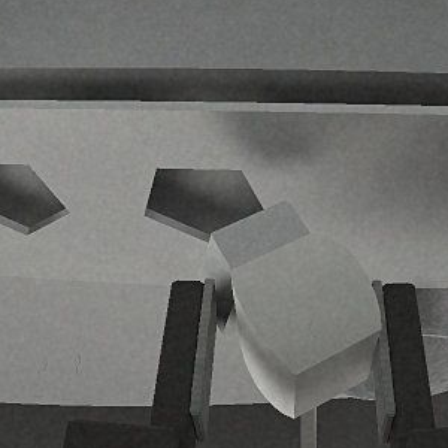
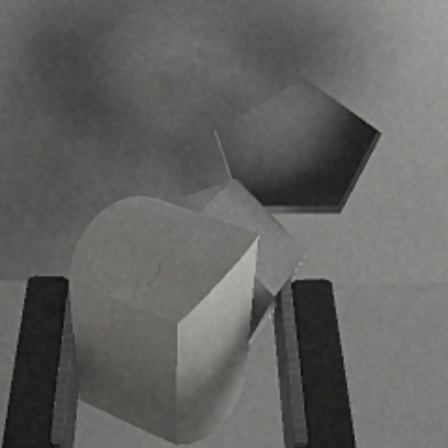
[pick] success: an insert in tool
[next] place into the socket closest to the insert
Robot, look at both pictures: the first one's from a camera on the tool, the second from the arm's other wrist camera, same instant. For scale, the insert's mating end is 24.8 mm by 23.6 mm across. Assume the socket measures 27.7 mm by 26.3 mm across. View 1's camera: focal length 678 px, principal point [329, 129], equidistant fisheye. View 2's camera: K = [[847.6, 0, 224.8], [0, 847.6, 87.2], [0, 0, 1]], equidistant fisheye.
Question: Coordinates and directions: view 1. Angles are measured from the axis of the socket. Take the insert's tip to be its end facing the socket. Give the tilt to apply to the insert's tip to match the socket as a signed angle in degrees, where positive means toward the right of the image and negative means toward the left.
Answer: +30°
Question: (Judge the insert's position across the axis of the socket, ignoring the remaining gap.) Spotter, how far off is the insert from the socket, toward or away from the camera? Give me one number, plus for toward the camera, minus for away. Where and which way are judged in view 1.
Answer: +8 mm
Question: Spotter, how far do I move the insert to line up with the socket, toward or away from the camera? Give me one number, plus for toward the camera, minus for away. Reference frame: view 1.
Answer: -8 mm
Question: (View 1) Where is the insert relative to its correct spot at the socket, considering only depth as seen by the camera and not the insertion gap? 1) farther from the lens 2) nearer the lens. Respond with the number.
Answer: 2
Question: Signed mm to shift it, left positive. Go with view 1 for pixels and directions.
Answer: 10 mm
